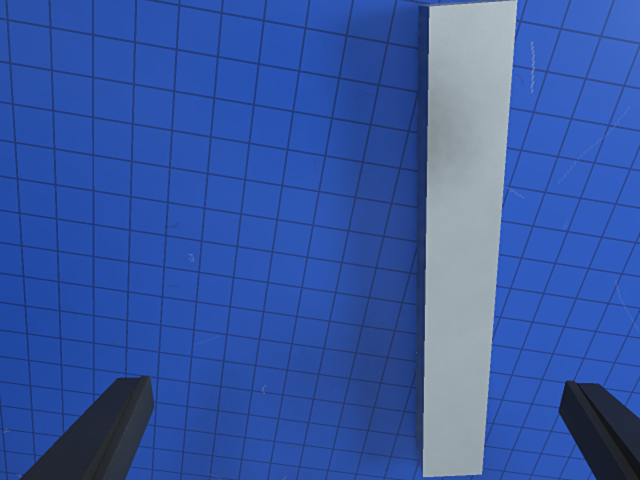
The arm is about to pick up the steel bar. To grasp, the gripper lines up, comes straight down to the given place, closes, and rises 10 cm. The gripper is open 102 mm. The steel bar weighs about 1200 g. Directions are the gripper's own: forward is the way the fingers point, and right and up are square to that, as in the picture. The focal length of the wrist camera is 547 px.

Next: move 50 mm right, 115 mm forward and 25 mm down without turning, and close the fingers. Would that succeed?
Yes

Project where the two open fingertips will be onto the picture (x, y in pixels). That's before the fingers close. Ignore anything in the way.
(337, 270) and (559, 272)

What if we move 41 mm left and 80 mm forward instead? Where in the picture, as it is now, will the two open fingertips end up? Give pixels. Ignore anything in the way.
(105, 251) and (372, 254)
